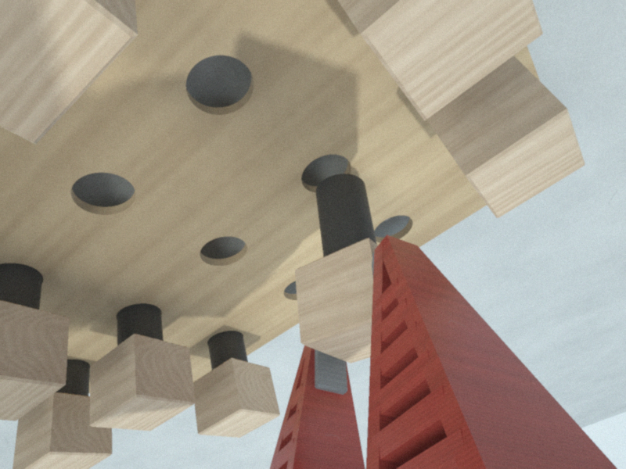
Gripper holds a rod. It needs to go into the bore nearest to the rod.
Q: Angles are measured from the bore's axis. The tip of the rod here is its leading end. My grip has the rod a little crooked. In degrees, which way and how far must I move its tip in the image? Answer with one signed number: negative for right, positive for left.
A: 11°
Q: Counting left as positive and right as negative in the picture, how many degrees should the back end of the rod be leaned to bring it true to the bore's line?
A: -11°
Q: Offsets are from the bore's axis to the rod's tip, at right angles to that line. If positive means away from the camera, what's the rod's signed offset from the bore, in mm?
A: +4.0 mm
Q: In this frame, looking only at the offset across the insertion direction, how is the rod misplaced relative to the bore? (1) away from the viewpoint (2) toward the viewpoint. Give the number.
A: 1
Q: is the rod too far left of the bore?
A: no
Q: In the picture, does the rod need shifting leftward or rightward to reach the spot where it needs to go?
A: It needs shifting leftward.
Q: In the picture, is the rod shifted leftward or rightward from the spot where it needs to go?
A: It's shifted rightward.
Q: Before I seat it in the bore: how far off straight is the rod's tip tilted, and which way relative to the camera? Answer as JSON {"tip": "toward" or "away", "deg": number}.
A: {"tip": "toward", "deg": 2}
